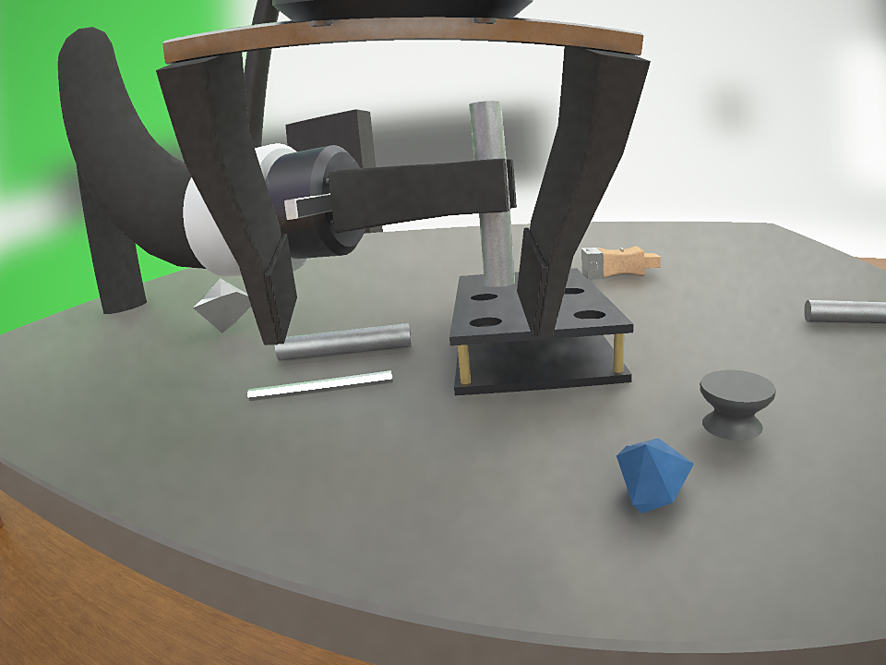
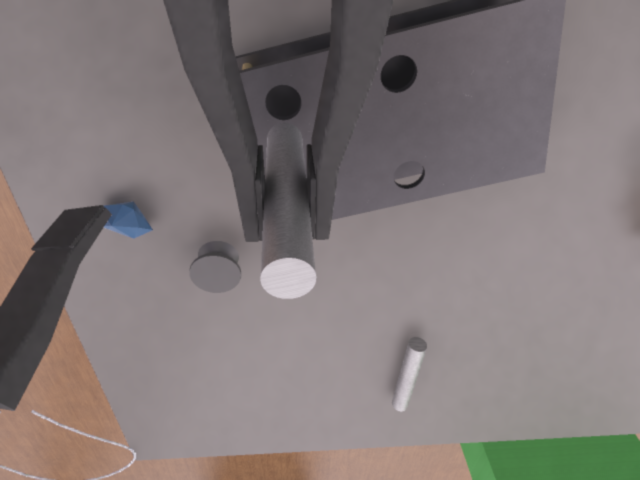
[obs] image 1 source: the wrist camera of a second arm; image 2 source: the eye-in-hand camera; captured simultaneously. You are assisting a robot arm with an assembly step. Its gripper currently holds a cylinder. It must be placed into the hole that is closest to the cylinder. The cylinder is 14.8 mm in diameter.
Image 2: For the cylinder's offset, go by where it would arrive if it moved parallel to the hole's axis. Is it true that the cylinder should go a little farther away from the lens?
No

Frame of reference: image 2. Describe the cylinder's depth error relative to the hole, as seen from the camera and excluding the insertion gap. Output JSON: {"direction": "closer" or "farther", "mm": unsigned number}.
{"direction": "farther", "mm": 8}
